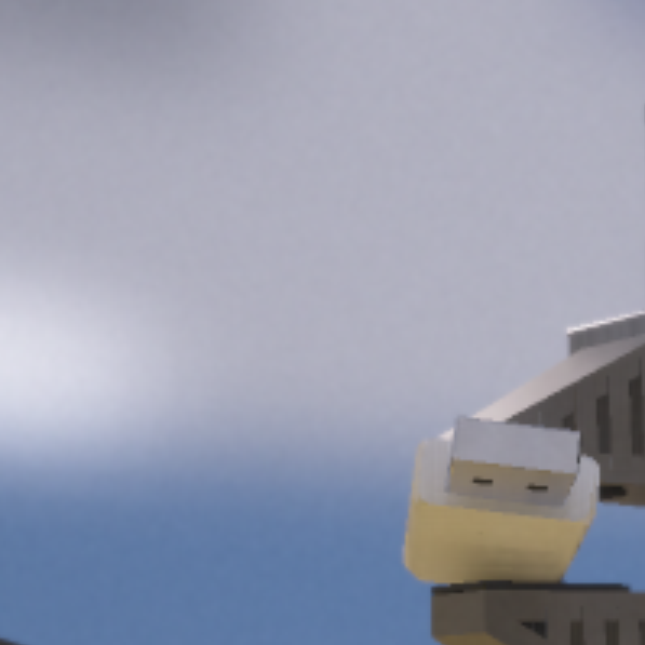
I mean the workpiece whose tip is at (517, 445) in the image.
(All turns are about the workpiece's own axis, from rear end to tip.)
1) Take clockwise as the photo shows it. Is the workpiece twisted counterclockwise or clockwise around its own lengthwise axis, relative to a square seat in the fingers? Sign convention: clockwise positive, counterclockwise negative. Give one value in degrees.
9

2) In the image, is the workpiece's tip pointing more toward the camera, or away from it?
toward

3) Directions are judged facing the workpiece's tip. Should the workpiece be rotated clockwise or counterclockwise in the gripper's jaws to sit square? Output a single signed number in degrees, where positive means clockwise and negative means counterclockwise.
-9

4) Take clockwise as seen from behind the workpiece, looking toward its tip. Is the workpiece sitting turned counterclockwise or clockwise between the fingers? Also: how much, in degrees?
counterclockwise, 9°
